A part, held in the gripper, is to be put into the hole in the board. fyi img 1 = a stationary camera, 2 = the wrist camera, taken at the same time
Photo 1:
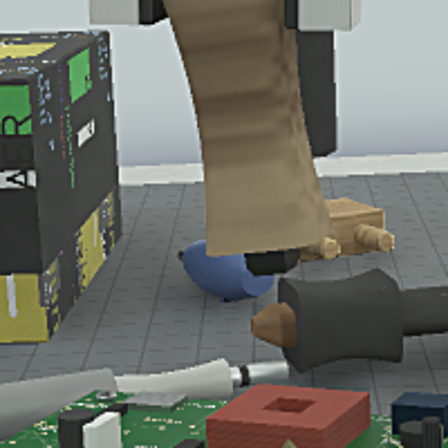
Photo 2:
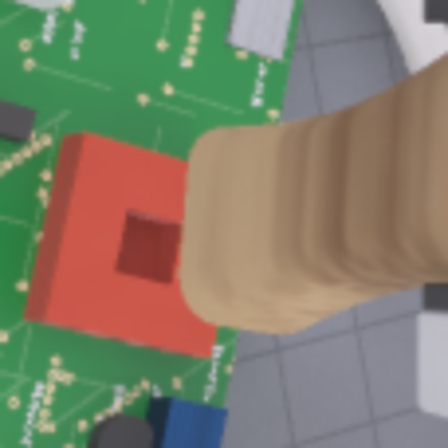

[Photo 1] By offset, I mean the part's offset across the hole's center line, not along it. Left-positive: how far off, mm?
1.3 mm
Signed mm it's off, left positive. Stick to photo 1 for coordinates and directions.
1.3 mm
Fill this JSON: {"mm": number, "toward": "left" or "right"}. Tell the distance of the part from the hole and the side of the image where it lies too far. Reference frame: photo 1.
{"mm": 1.3, "toward": "left"}
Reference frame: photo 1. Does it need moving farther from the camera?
Yes.
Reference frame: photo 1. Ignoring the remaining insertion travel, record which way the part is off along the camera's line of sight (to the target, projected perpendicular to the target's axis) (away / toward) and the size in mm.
Toward, 3.4 mm
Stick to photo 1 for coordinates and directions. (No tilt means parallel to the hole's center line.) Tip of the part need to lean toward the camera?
No
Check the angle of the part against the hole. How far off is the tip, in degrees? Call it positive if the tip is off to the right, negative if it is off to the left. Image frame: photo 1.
+7°
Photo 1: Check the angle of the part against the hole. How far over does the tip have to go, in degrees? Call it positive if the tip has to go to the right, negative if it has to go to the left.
-7°
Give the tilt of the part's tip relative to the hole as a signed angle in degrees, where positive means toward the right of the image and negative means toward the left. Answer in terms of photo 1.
+7°
